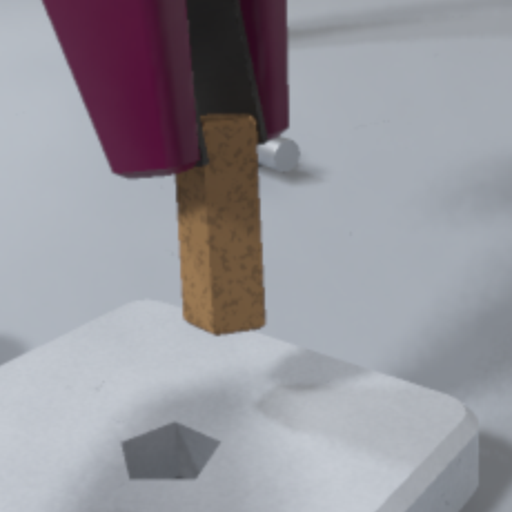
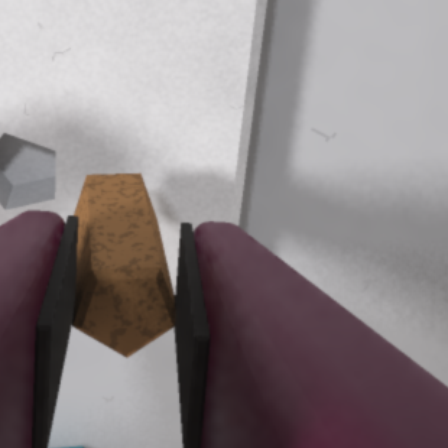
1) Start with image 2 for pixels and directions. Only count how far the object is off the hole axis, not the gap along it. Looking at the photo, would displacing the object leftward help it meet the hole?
Yes
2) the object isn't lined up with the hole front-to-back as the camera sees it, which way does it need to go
back, away from the camera
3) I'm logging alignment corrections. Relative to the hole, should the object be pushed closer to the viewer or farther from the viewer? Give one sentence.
It should be pushed farther from the viewer.
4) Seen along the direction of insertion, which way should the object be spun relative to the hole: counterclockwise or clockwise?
It should be spun clockwise.
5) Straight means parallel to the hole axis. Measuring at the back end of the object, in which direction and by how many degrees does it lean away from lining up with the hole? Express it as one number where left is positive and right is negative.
-4°
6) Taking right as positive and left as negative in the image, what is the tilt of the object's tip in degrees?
-4°
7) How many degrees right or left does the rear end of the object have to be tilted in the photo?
4° left.
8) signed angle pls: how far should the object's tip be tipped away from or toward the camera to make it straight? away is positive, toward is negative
-6°
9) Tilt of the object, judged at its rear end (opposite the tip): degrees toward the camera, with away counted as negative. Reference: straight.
6°
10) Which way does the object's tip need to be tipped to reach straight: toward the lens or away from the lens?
Toward the lens, by 6°.
